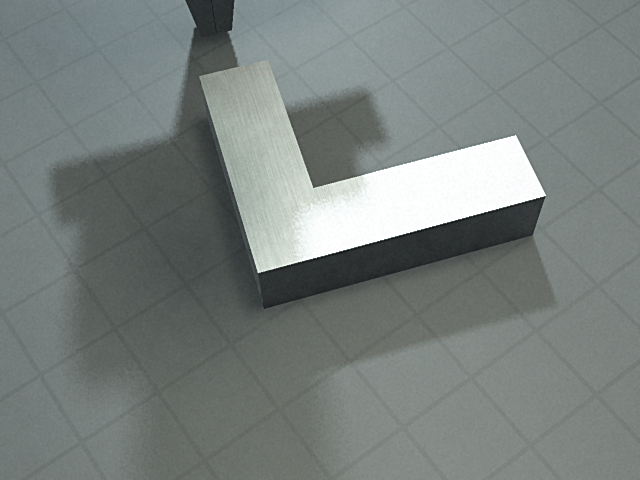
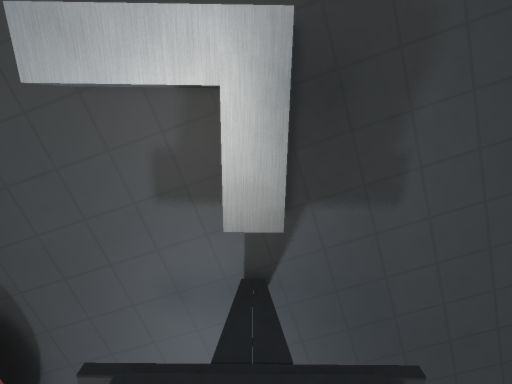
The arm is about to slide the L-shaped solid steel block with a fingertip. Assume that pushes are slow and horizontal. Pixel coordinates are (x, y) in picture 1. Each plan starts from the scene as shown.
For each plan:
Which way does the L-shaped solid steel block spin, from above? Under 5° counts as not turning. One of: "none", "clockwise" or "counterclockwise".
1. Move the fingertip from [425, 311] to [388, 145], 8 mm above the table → counterclockwise
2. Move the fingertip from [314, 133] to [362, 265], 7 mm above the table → none
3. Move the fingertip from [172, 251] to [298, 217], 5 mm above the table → none
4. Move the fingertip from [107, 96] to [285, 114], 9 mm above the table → clockwise
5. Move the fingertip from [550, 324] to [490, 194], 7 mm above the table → counterclockwise
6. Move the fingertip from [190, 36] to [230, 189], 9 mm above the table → counterclockwise
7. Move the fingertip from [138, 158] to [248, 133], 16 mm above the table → clockwise
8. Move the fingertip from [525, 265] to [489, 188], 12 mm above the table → counterclockwise
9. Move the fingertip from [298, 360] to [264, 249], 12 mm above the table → clockwise
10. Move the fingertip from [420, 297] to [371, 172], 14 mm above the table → counterclockwise
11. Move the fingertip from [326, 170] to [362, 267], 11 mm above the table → none
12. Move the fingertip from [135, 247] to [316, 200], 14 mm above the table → none
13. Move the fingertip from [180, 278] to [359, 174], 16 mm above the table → none
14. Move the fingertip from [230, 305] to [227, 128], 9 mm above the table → clockwise
